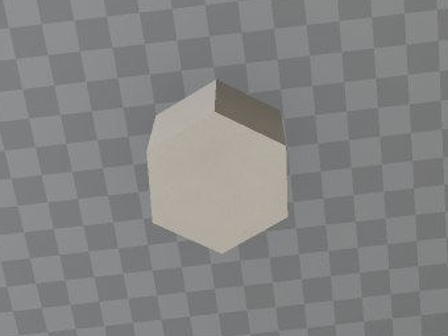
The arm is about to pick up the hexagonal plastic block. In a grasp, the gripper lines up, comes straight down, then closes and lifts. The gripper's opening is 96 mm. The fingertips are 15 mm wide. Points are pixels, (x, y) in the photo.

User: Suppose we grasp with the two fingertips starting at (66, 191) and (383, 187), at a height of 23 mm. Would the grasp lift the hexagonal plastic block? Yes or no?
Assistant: Yes
